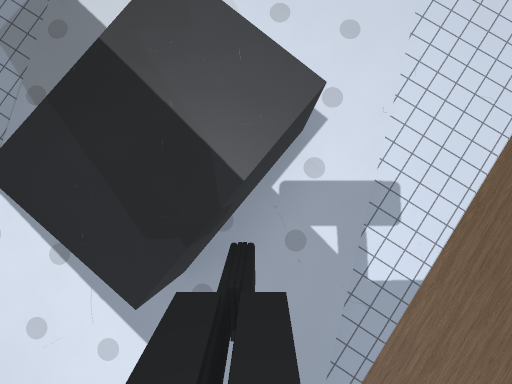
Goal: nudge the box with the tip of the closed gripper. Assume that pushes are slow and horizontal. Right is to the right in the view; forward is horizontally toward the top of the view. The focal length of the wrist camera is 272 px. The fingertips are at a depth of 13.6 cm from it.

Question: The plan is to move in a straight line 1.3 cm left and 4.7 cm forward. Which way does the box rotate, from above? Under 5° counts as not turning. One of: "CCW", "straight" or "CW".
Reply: CCW

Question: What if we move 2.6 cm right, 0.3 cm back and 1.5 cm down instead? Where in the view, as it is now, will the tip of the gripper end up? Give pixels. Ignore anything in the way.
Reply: [292, 263]

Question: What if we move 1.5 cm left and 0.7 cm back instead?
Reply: [212, 277]
